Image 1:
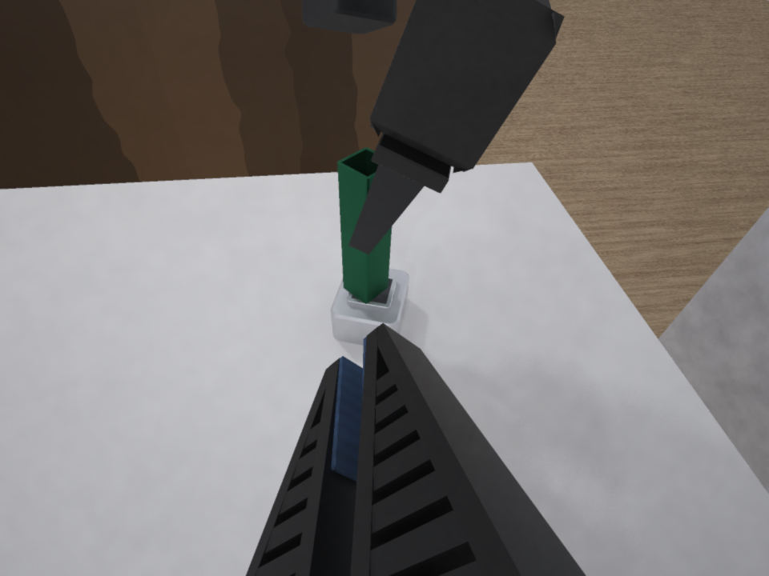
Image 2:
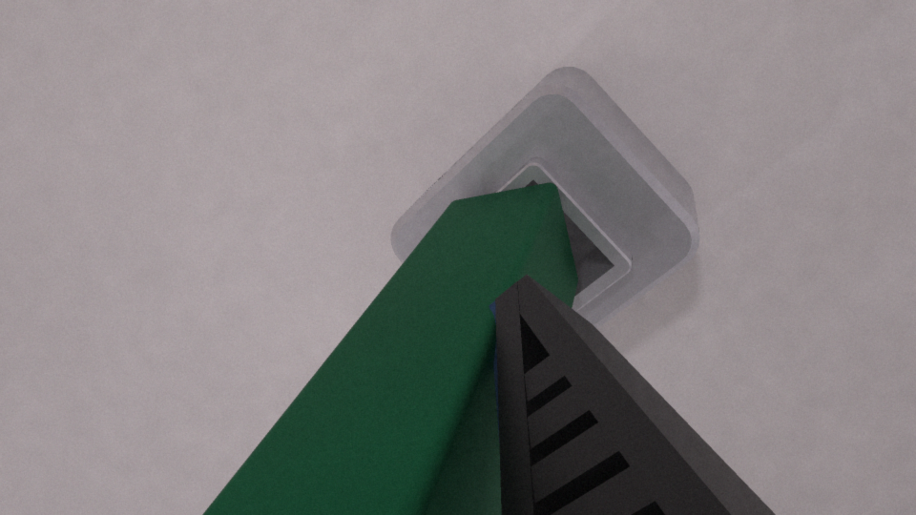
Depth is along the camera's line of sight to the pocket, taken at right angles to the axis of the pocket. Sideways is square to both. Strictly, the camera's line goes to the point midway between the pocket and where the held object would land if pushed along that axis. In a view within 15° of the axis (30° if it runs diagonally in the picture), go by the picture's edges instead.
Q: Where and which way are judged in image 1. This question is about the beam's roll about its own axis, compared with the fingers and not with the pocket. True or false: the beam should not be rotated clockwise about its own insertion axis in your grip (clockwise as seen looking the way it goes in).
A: True

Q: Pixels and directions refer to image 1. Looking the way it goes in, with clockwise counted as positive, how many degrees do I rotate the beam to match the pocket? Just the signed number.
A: -30

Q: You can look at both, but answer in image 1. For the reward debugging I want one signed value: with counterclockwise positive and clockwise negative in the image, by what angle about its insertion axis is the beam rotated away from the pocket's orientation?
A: -30°

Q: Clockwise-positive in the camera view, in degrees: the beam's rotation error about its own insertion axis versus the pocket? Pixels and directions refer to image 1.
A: 30°

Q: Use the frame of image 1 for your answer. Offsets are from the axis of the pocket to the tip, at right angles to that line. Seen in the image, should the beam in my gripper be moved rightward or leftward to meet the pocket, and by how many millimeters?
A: Rightward, 4.2 mm

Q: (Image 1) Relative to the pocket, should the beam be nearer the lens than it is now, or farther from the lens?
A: Nearer

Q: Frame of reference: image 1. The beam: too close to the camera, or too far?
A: Too far
